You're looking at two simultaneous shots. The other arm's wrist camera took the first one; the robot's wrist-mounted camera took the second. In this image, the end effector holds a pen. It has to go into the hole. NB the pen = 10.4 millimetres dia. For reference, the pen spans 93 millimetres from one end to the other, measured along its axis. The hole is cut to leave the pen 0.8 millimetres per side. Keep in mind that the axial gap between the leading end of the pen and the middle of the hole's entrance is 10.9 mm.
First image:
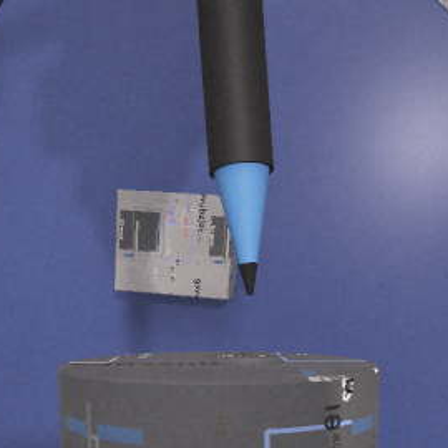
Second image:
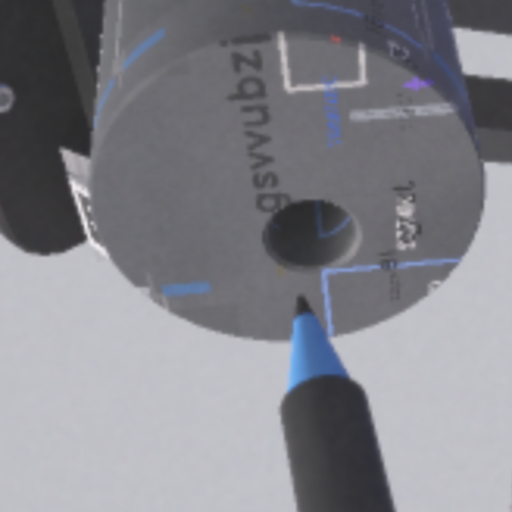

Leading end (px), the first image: (250, 294)
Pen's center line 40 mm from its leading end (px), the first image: (232, 39)
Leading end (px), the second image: (300, 298)
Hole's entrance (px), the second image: (312, 237)
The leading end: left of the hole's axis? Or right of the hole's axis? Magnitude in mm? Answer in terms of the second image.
Left, 2.1 mm
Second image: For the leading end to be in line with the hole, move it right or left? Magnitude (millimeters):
Right, 2.1 mm
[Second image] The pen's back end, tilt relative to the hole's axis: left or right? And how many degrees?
Right, 6°
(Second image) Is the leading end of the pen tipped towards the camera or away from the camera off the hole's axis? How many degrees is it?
Away, 4°
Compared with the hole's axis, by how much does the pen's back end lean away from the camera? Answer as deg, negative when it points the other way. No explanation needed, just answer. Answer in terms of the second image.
-4
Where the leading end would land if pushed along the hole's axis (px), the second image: (296, 239)
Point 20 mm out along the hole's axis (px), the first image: (249, 238)
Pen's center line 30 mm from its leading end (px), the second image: (338, 474)
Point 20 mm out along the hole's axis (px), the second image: (321, 348)
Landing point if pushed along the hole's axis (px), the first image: (249, 362)
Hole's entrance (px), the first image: (248, 361)
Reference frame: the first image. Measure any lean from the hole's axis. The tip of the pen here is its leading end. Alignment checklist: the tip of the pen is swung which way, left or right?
right
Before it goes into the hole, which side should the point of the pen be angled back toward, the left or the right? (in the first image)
It should be angled back toward the left.
